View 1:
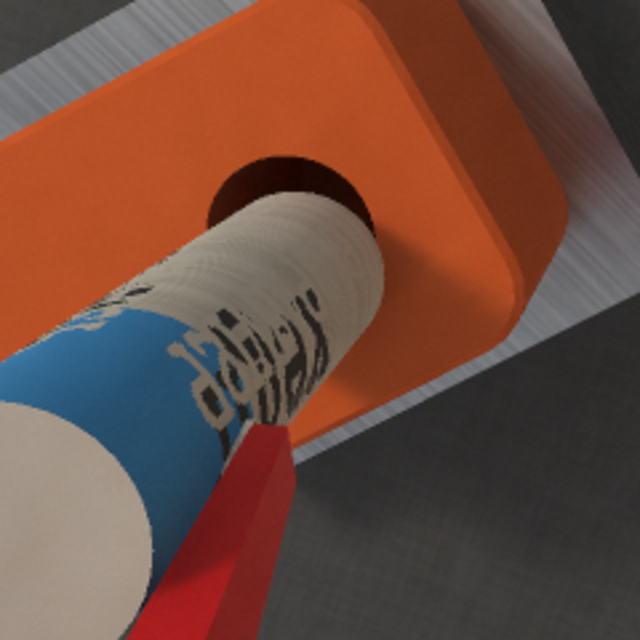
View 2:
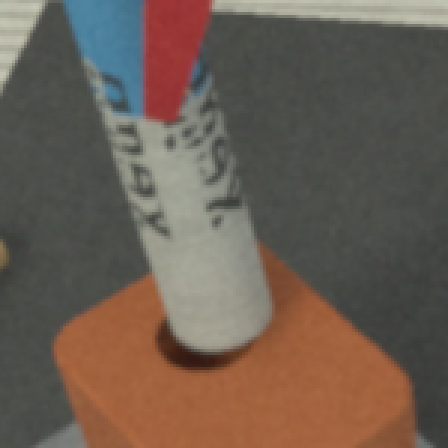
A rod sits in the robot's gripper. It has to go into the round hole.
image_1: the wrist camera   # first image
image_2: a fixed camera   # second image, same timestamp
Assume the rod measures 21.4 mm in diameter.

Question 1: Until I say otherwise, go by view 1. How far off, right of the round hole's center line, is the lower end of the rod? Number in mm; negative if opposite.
+1.6
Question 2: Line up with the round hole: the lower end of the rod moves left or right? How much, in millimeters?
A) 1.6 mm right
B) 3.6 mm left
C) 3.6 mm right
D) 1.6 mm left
D
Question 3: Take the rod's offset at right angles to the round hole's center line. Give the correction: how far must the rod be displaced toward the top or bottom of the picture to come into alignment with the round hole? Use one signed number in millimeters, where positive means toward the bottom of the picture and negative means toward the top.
-4.0 mm
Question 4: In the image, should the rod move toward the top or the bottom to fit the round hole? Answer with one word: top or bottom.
top
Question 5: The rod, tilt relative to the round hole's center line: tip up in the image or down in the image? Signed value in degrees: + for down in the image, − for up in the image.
+3
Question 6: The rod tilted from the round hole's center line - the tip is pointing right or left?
Left
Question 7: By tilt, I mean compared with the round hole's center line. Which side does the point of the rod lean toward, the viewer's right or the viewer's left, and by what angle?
The viewer's left, 3°
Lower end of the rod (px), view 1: (298, 275)
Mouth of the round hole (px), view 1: (291, 238)
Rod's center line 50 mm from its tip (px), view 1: (171, 389)
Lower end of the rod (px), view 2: (221, 314)
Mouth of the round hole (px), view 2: (206, 333)
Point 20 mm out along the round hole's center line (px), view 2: (191, 268)
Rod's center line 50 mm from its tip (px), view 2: (166, 129)
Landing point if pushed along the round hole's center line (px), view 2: (224, 324)
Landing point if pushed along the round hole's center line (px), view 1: (306, 268)
